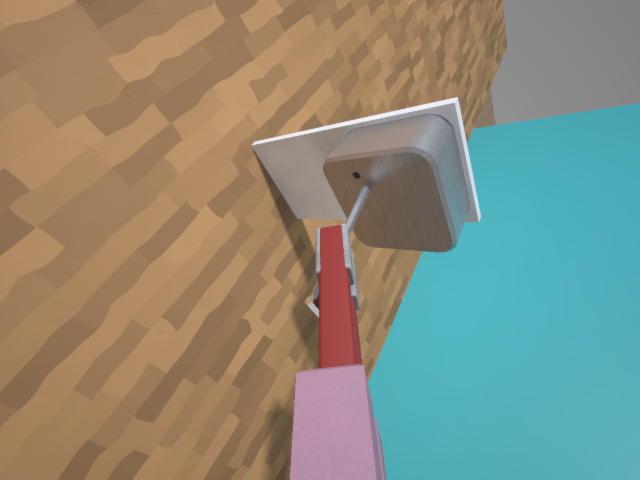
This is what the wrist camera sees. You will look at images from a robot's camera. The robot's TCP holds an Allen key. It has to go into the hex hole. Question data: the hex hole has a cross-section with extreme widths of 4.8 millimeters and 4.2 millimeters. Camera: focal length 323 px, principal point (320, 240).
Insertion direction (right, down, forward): [0.48, -0.71, 0.51]
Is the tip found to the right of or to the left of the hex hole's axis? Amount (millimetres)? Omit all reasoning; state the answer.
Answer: Right, 7.7 mm
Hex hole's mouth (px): (356, 175)
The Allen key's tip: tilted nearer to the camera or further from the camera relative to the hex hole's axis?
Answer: Further
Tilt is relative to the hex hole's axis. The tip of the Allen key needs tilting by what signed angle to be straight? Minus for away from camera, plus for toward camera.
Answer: +6°
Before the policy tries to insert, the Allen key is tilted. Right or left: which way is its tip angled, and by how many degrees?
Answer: Left, 5 degrees
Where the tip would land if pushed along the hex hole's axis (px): (368, 184)
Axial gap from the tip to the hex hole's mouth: 0.4 mm
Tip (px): (367, 185)
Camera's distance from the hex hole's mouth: 16.8 cm
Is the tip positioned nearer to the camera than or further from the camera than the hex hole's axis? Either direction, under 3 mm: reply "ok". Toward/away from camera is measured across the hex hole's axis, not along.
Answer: ok
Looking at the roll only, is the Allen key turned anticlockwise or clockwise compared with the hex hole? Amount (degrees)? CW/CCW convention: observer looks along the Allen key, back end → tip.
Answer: Can't tell exactly from this view: somewhere between 17 deg clockwise and 22 deg anticlockwise. I'd look again from closer, or from another side.
